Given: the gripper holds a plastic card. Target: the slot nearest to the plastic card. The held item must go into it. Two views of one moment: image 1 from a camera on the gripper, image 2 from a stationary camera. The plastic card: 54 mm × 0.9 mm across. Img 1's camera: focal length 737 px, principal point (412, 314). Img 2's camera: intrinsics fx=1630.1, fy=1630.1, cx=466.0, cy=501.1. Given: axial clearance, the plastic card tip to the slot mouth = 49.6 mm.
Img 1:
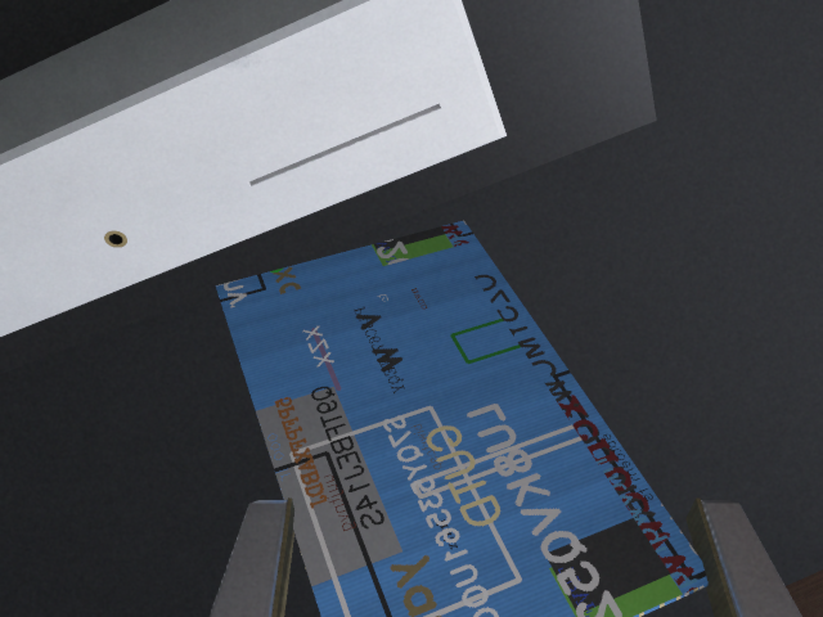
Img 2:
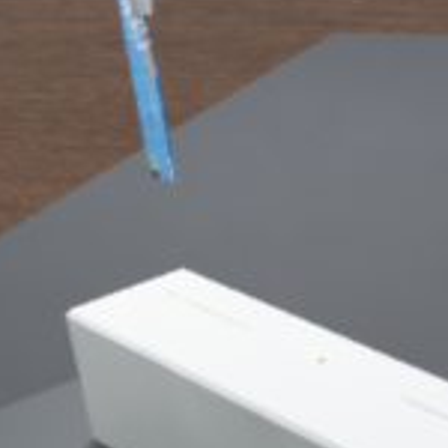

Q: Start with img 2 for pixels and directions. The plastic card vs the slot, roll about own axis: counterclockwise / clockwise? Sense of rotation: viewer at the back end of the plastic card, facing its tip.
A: clockwise
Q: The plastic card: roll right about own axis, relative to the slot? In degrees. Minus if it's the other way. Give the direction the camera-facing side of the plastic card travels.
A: -21
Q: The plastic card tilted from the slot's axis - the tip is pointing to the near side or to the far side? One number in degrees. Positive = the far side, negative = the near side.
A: -15
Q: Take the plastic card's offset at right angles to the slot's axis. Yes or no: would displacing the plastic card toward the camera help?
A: No
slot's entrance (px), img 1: (342, 146)
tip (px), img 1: (345, 252)
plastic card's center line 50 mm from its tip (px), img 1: (442, 443)
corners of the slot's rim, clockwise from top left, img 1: (251, 181), (435, 105), (436, 109), (254, 184)
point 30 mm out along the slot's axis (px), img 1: (350, 217)
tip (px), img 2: (163, 178)
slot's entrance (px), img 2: (205, 308)
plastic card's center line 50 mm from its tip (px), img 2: (134, 25)
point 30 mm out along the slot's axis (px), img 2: (190, 228)
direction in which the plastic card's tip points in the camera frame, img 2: [0.14, 0.95, 0.26]
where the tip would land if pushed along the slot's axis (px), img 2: (188, 314)
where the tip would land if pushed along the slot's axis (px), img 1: (332, 125)
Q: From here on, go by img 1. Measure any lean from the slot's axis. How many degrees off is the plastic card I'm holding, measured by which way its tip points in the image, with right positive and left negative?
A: -15°
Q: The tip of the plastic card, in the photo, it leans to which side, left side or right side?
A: left
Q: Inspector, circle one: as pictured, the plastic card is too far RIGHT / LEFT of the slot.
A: Left
